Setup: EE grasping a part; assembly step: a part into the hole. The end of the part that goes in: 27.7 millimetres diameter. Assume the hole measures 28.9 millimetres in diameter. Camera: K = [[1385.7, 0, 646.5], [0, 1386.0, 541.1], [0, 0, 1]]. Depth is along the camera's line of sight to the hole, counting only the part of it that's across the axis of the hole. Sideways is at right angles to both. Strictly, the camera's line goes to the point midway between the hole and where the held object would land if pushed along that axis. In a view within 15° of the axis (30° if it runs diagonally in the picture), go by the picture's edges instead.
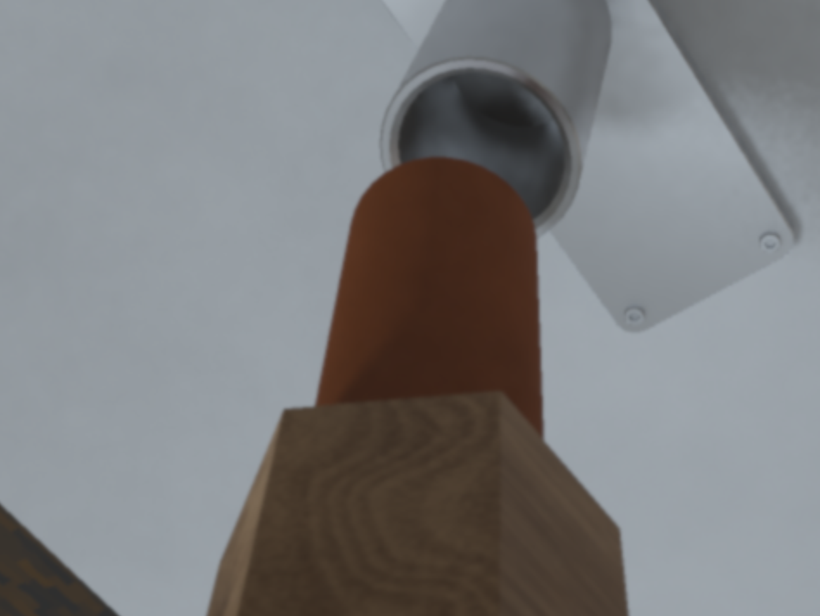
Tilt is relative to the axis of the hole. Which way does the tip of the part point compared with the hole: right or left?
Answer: Left
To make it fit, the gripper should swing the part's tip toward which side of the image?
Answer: Right
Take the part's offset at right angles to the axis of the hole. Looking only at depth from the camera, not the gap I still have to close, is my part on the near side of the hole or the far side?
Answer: It's on the near side.
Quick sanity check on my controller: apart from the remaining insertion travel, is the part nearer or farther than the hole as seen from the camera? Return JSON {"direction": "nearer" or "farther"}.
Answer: {"direction": "nearer"}
